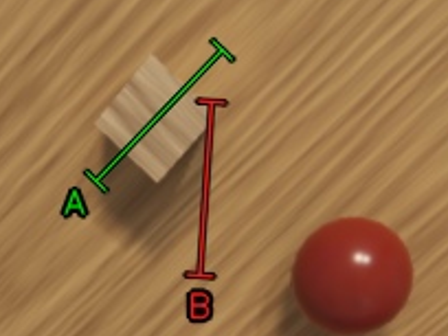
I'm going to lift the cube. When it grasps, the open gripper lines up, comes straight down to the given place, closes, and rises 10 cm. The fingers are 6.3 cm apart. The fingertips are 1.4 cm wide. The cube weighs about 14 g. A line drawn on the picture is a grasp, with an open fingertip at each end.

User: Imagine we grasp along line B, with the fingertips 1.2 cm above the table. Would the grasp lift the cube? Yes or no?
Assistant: No
